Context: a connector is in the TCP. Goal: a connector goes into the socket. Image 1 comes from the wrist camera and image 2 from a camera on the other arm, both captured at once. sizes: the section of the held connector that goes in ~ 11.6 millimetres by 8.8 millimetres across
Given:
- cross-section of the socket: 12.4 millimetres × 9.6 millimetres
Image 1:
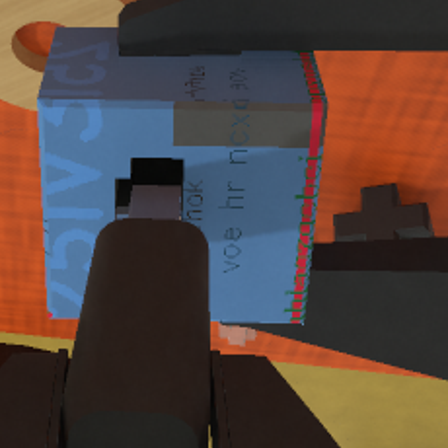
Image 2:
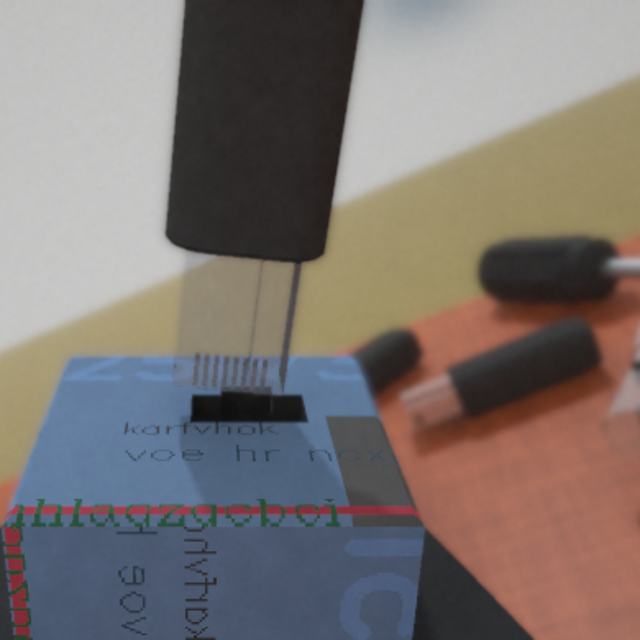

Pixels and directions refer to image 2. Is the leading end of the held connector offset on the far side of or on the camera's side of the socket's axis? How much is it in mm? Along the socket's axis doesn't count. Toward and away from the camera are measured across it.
0 mm
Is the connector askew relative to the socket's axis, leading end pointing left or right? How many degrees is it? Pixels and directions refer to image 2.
6° left
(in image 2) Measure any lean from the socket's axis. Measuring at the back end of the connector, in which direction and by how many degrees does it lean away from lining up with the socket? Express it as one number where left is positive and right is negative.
-6°
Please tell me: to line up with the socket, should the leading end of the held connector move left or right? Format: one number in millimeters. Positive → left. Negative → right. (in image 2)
-2
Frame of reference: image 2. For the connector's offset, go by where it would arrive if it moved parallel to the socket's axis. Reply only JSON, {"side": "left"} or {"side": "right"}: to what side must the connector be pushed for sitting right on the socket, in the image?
{"side": "right"}
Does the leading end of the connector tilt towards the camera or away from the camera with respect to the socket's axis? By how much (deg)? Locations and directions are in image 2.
2° towards
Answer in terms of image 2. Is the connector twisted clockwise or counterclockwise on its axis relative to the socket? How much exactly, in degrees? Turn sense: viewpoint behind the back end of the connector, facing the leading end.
0°
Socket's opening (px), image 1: [156, 197]
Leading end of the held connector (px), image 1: [156, 223]
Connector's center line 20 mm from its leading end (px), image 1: [149, 292]
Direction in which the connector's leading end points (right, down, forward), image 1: [0.06, -0.44, 0.89]
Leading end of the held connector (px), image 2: [226, 380]
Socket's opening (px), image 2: [248, 408]
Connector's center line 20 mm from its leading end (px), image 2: [249, 192]
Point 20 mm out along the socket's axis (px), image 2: [251, 225]
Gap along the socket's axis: 3 mm
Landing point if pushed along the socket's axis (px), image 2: [226, 408]
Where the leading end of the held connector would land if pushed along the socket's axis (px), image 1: [156, 211]
